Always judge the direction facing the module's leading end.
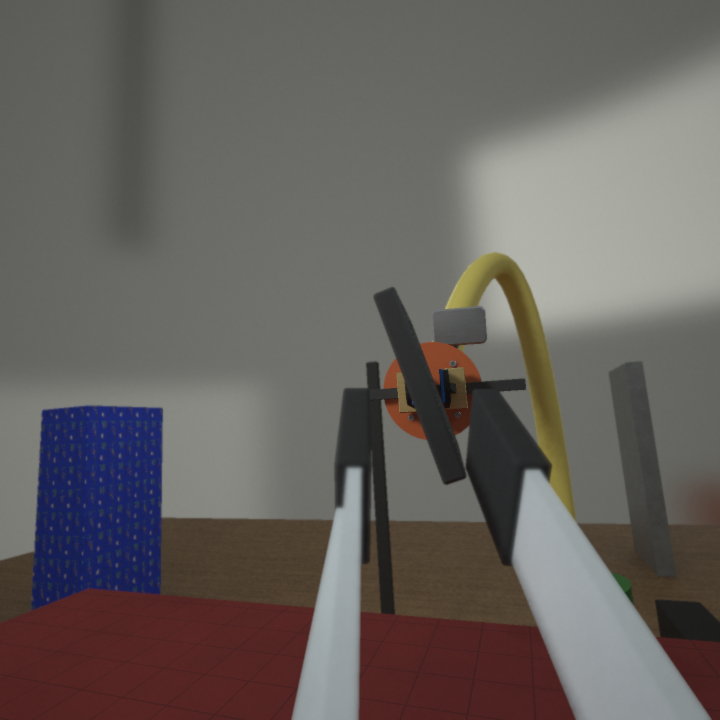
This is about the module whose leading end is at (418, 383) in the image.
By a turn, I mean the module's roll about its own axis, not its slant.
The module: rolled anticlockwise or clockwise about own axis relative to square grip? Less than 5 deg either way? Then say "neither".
Anticlockwise

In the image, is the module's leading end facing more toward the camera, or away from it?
Toward

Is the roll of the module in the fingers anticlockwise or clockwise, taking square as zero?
Anticlockwise
